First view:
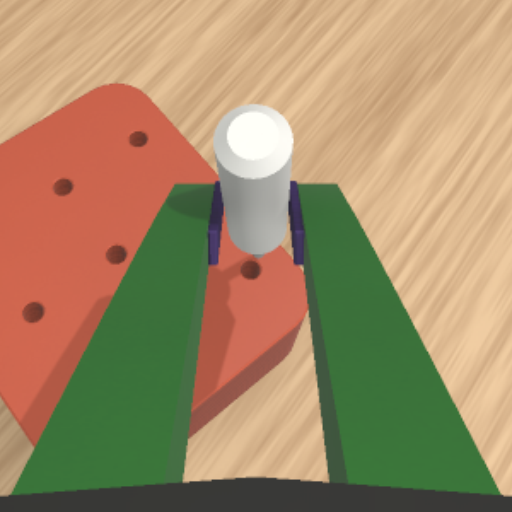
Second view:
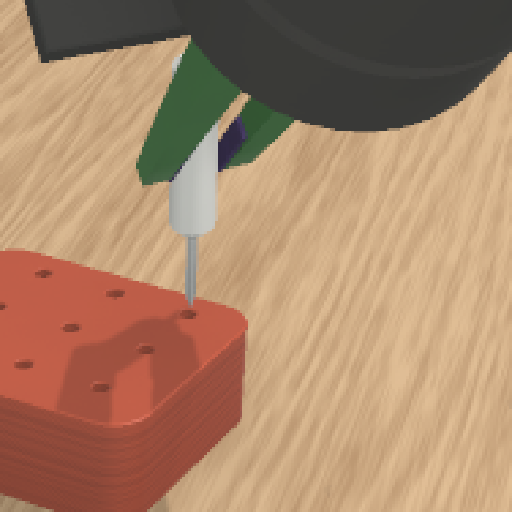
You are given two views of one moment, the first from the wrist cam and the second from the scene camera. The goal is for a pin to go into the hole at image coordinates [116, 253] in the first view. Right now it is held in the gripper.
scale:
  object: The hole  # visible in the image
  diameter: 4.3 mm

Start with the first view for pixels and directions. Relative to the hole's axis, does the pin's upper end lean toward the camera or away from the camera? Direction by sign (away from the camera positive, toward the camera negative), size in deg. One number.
-9
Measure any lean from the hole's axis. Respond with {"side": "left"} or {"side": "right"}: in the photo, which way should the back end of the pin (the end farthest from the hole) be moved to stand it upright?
{"side": "right"}
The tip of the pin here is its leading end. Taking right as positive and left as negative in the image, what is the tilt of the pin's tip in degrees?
6°
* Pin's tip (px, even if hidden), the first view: (258, 256)
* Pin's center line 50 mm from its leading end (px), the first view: (255, 184)
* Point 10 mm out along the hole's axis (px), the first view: (113, 234)
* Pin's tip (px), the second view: (190, 306)
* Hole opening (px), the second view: (70, 327)
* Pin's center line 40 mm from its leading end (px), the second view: (193, 171)
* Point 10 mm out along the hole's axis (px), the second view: (72, 289)
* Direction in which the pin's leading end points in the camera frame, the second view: [-0.07, 0.89, 0.46]
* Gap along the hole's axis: 0.2 mm
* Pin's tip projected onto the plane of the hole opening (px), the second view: (190, 307)
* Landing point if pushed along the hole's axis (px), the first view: (258, 256)
